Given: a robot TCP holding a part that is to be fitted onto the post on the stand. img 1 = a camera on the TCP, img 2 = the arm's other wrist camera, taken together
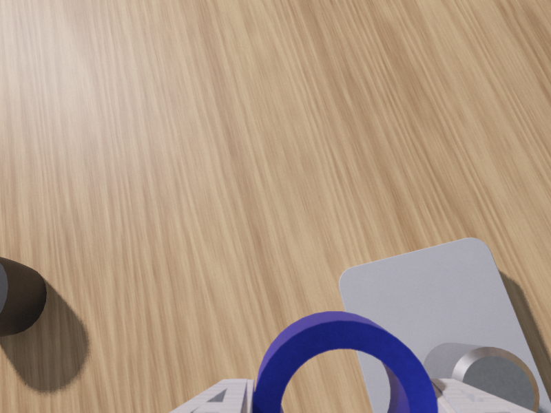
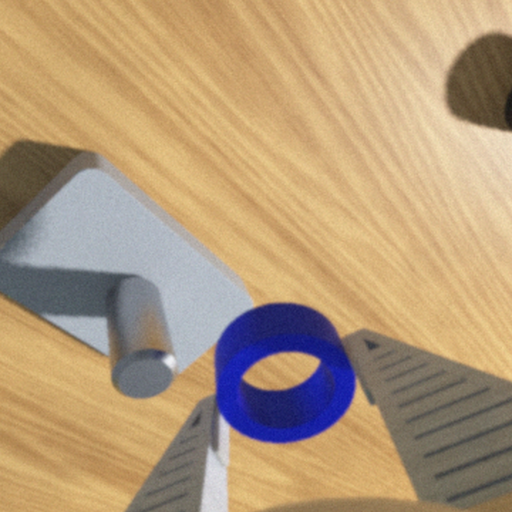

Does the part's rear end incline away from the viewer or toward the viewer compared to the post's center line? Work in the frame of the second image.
toward

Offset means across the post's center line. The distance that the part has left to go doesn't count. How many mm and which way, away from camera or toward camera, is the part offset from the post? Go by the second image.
9 mm toward the camera.

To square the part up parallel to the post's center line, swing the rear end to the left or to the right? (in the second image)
right
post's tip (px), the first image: (497, 391)
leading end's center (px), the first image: (335, 391)
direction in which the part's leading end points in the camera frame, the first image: [0.01, 0.11, 0.99]
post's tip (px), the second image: (146, 379)
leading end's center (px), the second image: (277, 355)
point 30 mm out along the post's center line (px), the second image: (160, 472)
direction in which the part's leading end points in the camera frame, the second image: [-0.06, -0.43, 0.90]
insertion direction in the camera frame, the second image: [-0.25, -0.49, 0.83]
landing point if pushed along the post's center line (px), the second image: (259, 317)
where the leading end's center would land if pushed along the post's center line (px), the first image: (335, 382)

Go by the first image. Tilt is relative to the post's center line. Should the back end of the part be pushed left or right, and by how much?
Left, 8°

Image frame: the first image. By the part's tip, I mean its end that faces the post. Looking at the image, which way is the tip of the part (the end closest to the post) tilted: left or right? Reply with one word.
left
